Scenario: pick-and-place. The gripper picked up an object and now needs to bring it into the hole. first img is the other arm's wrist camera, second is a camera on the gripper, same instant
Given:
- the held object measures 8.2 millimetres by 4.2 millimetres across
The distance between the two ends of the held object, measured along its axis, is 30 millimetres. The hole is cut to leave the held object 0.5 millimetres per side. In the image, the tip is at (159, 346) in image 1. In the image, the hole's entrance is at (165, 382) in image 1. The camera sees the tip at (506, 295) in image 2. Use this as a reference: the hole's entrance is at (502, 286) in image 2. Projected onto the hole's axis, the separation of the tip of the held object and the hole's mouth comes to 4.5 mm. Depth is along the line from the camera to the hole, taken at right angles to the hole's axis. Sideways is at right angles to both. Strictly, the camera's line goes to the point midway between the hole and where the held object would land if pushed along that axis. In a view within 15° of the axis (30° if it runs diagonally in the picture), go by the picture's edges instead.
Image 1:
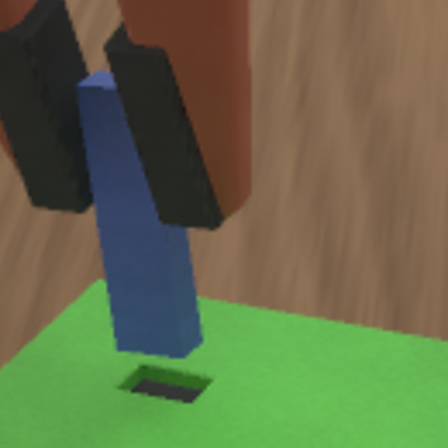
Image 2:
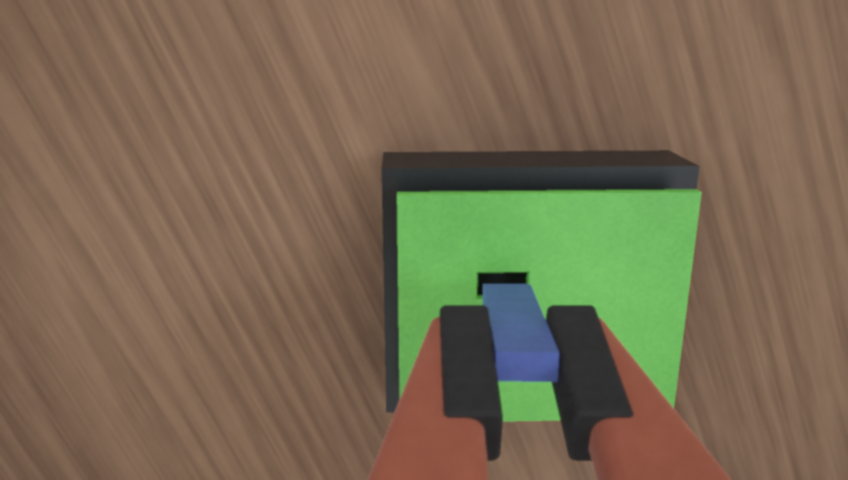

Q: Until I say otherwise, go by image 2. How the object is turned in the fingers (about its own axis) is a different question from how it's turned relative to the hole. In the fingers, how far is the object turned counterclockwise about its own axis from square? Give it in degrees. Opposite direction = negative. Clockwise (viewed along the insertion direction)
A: 0

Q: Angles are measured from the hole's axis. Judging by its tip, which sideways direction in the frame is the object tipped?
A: Right

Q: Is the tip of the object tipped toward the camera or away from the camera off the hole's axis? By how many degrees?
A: 5° away
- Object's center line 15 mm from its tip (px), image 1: (140, 215)
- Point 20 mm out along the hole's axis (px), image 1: (141, 217)
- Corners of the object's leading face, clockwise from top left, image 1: (116, 350), (137, 333), (203, 342), (183, 359)
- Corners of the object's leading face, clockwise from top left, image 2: (482, 283), (530, 284), (529, 307), (482, 307)
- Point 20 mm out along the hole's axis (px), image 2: (521, 335)
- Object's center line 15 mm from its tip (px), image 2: (515, 326)
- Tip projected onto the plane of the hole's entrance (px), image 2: (502, 286)
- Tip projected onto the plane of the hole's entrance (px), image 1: (164, 382)
